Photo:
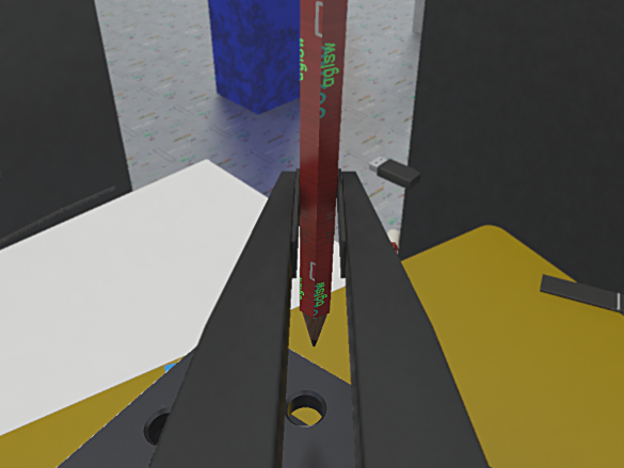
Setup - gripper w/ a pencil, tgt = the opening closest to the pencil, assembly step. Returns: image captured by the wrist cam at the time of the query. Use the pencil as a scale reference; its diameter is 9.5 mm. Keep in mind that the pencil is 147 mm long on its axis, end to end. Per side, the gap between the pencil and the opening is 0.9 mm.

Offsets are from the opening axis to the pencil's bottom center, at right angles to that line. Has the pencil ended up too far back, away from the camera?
Yes
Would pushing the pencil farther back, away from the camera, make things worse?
Yes
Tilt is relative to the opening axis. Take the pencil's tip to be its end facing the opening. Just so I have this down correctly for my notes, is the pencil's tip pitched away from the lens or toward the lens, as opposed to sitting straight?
Away
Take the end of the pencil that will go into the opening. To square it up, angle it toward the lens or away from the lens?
Toward the lens
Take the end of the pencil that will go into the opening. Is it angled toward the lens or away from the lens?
Away from the lens
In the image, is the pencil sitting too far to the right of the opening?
Yes
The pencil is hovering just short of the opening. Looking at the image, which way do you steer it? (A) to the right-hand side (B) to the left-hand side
B
